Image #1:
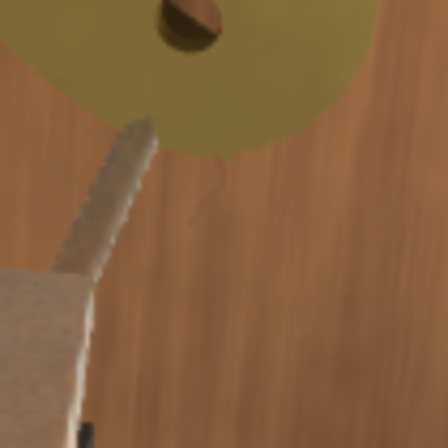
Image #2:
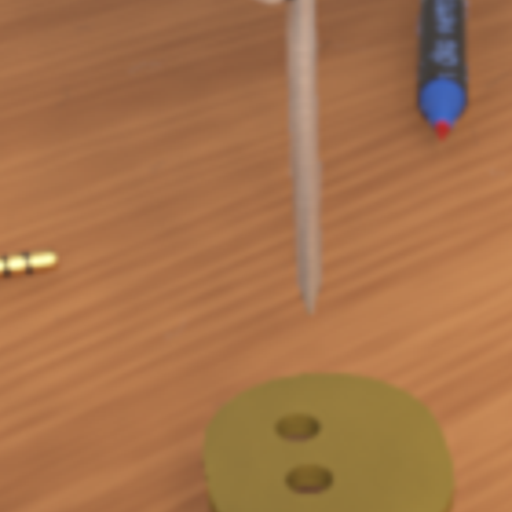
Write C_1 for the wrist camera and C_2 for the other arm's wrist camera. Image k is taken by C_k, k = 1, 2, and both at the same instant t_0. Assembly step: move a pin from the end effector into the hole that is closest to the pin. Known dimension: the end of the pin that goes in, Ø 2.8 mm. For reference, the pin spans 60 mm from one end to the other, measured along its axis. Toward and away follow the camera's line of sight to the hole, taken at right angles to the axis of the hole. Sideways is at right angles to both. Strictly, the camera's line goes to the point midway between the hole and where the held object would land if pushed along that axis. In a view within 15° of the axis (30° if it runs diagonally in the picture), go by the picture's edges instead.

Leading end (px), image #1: (147, 118)
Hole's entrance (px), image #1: (188, 20)
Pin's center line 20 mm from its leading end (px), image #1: (91, 238)
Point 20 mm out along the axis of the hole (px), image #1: (148, 107)
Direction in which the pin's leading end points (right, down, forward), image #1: [0.10, -0.43, 0.90]
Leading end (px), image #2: (310, 314)
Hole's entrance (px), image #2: (309, 479)
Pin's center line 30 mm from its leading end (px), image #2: (301, 44)
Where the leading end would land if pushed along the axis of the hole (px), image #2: (315, 479)
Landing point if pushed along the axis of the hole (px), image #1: (194, 16)
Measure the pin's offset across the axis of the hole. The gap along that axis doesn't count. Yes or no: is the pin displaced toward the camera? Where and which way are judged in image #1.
Yes
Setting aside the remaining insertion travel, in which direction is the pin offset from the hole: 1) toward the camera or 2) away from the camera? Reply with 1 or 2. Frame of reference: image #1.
1
